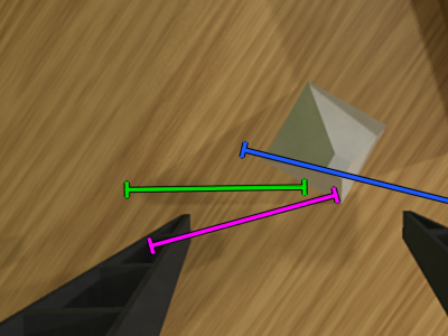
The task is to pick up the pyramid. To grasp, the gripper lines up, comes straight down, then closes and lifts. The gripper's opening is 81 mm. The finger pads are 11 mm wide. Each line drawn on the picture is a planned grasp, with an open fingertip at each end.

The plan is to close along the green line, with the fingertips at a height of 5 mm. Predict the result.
A finger hits the pyramid on the way in.
